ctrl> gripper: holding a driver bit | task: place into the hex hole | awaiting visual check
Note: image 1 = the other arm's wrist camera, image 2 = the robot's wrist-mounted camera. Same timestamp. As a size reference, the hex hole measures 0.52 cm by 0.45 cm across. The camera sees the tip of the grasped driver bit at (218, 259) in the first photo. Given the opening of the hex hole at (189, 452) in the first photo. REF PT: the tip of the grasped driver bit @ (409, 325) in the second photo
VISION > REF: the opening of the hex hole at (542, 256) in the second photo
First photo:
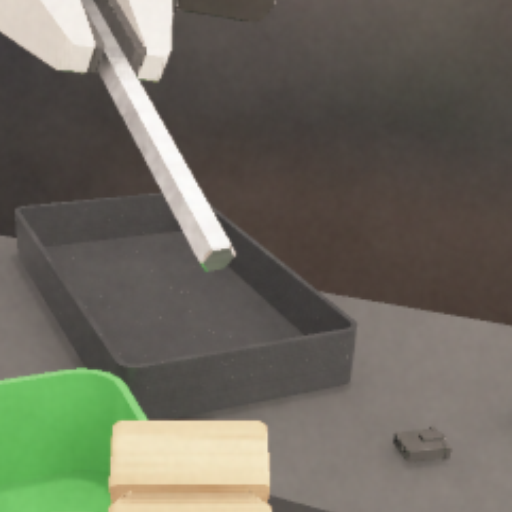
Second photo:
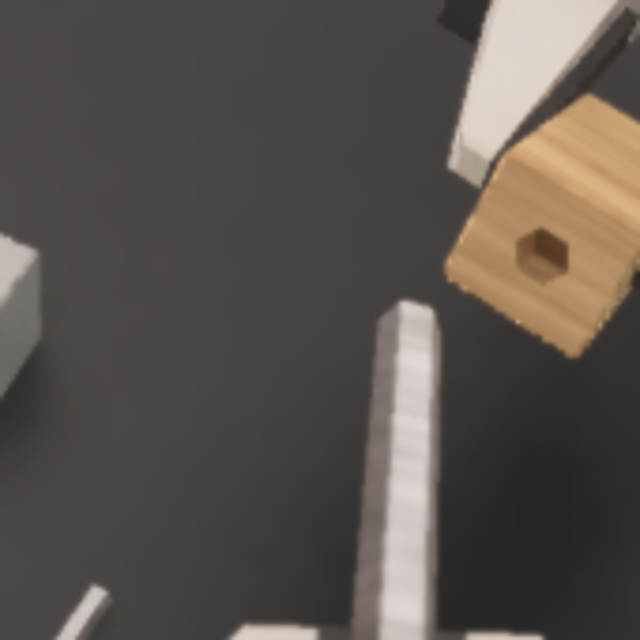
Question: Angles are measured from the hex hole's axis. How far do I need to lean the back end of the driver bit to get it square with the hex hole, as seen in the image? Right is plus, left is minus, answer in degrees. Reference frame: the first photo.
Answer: 22°
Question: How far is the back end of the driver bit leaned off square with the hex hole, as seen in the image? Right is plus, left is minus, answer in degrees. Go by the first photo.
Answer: -22°
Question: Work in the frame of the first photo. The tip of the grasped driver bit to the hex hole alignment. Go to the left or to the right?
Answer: Left
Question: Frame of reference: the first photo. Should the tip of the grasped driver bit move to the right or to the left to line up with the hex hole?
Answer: Left
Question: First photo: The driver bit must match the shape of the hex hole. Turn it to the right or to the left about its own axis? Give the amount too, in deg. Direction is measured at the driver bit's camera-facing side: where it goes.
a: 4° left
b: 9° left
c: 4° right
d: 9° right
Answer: b
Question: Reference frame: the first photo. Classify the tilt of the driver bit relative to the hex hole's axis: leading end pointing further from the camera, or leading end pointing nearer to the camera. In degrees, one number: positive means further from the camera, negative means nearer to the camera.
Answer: -1
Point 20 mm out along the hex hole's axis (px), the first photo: (189, 288)
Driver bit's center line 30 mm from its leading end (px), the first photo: (128, 93)
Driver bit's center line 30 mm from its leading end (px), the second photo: (395, 603)
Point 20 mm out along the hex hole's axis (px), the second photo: (465, 333)
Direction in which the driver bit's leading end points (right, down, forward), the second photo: [0.00, -0.54, 0.84]
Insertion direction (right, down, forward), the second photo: [0.33, -0.35, 0.88]
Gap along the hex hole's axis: 24 mm
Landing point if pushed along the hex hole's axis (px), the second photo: (510, 235)
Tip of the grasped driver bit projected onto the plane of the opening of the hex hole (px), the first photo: (223, 451)
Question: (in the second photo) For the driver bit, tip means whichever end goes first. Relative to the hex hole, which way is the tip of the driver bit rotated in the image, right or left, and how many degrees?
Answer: Left, 19 degrees
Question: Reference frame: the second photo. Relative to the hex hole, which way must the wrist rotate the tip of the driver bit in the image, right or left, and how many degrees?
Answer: Right, 19 degrees
